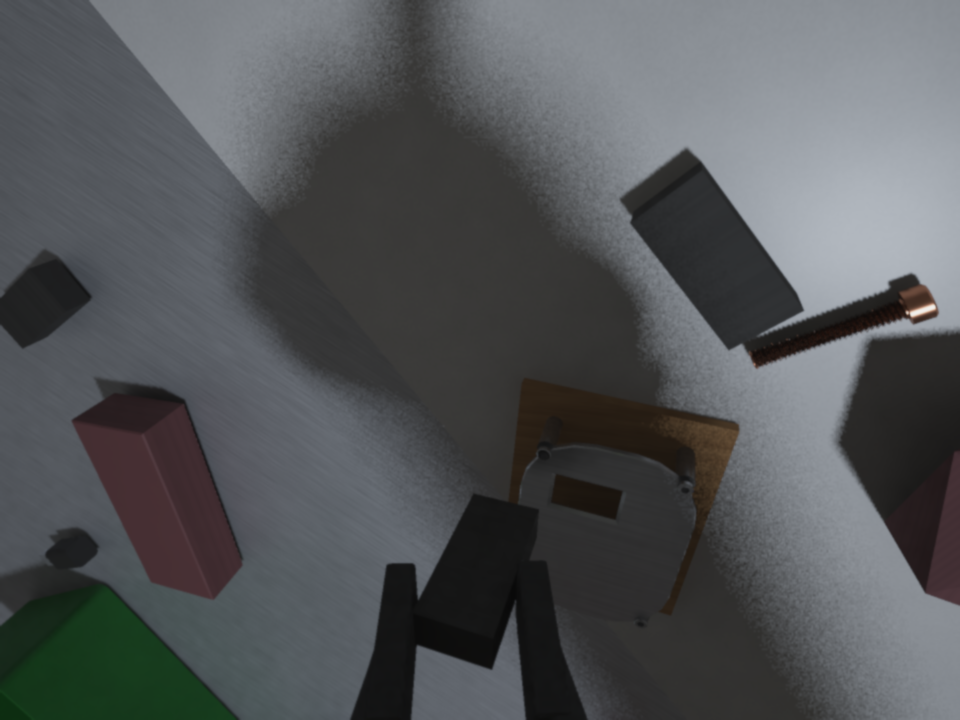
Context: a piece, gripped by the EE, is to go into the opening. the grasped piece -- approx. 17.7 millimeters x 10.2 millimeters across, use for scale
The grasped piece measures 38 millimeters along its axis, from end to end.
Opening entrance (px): (585, 499)
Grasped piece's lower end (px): (505, 515)
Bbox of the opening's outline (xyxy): [550, 476, 622, 522]
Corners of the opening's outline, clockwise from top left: (554, 476), (622, 493), (615, 522), (550, 504)
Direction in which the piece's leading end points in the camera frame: [0.32, -0.45, 0.83]
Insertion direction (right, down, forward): [0.31, -0.48, 0.82]
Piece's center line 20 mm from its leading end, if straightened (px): (482, 575)
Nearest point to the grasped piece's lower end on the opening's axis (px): (575, 540)
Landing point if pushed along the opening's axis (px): (519, 477)
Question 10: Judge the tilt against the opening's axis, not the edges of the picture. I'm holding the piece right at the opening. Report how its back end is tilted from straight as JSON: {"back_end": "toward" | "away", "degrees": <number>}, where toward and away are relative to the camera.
{"back_end": "toward", "degrees": 2}
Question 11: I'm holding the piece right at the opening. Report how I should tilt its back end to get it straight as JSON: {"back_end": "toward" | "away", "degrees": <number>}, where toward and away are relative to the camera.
{"back_end": "away", "degrees": 2}
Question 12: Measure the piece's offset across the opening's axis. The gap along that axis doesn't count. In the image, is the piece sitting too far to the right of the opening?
No
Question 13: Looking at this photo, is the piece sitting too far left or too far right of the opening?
It's sitting too far left.
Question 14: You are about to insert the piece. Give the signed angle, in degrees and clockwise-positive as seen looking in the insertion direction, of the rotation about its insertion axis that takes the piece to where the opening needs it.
+3°
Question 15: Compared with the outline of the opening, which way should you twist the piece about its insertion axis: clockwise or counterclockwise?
Twist it clockwise.
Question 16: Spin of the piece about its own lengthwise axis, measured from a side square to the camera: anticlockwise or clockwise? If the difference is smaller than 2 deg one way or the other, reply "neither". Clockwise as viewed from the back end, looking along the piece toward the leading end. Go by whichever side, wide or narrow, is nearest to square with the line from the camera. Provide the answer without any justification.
Anticlockwise
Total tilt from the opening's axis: 2 deg
